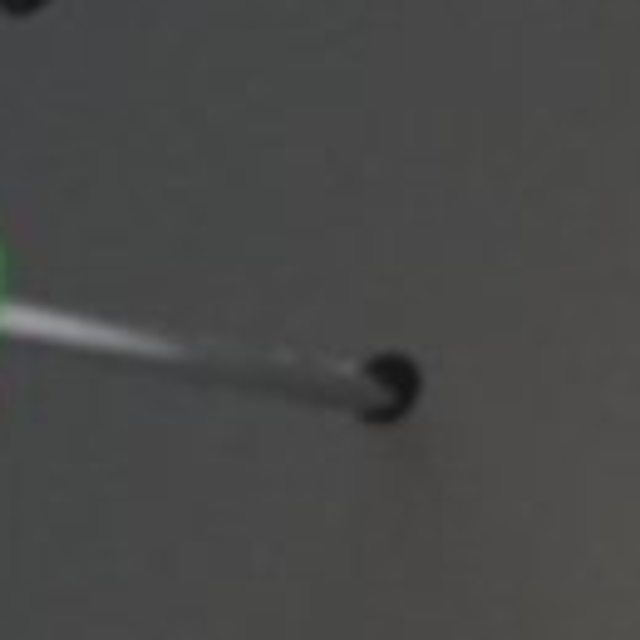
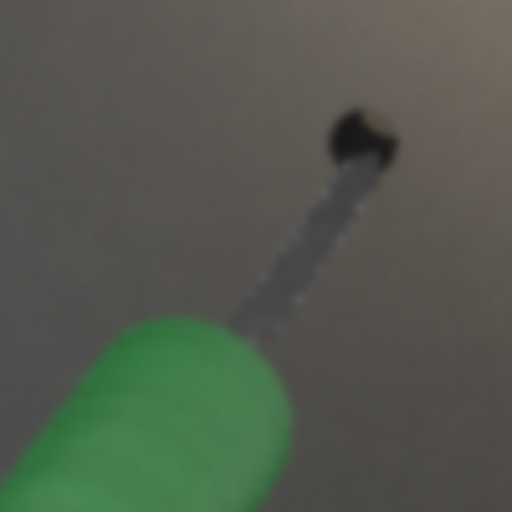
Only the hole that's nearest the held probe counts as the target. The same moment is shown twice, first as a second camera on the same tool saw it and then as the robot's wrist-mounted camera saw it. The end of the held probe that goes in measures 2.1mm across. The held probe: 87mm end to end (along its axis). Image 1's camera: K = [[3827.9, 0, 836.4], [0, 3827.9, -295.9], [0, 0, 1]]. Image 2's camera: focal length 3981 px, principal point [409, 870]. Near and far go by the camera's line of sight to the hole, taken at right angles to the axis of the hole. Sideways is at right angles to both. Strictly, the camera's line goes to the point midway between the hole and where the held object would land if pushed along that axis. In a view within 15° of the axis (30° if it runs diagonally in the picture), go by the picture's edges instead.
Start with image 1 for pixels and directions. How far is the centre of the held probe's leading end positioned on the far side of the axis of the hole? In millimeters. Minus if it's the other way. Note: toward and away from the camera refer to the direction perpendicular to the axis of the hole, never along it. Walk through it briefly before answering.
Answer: Leading end at [394, 399], hole at [385, 389]
Gap along the axis ≈ 0.2 mm
Pushed straight in, it lands at [395, 401]
Its miss has a component of 15.7 px nearer to the camera
Scale that way ≈ 17.7 px/mm
Offset = 15.7 / 17.7 = 0.9 mm
Answer: -0.9
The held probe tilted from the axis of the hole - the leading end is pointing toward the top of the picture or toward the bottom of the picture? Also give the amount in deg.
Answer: Up, 19°
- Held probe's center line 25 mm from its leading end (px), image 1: [38, 328]
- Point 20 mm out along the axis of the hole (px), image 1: [209, 215]
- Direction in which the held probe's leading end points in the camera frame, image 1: [0.51, 0.27, 0.82]
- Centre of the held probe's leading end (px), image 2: [375, 154]
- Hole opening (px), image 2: [363, 143]
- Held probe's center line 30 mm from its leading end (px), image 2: [208, 391]
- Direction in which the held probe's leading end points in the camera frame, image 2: [0.26, -0.52, 0.81]
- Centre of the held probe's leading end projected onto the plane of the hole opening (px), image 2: [376, 153]
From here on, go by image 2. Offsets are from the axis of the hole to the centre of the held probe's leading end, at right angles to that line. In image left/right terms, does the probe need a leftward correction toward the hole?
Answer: Yes
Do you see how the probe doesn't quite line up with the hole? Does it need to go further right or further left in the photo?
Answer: It needs to go further left.
